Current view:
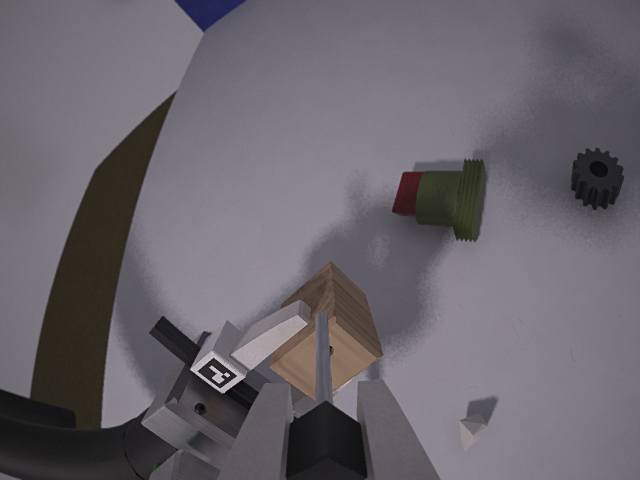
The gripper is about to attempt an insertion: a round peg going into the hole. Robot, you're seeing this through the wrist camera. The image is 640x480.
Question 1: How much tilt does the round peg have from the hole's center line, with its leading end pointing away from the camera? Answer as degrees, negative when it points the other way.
0
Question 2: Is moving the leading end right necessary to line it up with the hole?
Yes
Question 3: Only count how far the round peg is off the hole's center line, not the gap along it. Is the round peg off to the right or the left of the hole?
It's off to the left.
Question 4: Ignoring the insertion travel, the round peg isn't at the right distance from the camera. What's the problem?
It's too close to the camera.
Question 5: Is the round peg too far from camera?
No
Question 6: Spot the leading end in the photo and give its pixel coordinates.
[321, 317]
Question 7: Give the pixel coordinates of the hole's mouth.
[326, 351]
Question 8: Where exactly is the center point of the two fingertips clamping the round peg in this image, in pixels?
[324, 398]
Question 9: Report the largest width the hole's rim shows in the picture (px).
16 px
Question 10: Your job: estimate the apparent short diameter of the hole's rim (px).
12 px
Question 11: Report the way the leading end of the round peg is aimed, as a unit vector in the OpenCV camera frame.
[-0.01, -0.30, 0.95]
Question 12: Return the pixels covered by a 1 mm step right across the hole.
3.0
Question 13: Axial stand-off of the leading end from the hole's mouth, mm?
0.3 mm
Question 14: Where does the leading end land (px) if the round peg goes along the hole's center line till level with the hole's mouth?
[321, 316]
